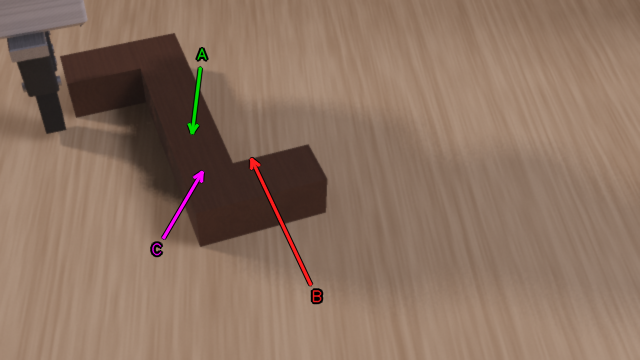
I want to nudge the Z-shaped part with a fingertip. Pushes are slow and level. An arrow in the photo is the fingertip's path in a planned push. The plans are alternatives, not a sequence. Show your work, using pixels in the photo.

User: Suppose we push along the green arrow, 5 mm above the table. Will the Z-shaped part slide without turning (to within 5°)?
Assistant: Center of mass: (186, 130)
Path: (200, 68) to (192, 132)
Looking along the push, its line passes 2 mm left of the center of mass.
The fingertip meets that side 70° from head-on, so it slides along it, and the force ends up right of the center of mass.
That turns it counterclockwise.
Answer: No.

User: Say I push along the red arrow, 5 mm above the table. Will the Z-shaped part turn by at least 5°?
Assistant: Center of mass: (186, 130)
Path: (310, 284) to (251, 159)
Looking along the push, its line passes 26 mm right of the center of mass.
Pushing on the right turns it counterclockwise.
Answer: Yes
